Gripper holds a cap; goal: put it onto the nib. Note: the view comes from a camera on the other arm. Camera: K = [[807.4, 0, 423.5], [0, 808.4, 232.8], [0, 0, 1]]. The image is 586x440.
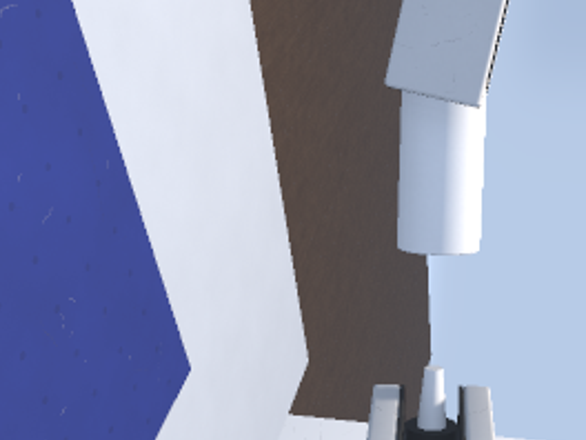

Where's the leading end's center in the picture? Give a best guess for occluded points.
(438, 249)

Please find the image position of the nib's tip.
(433, 367)

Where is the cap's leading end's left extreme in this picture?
(397, 247)

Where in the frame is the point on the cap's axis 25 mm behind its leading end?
(443, 111)

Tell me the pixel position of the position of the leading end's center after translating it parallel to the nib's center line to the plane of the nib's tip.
(433, 367)
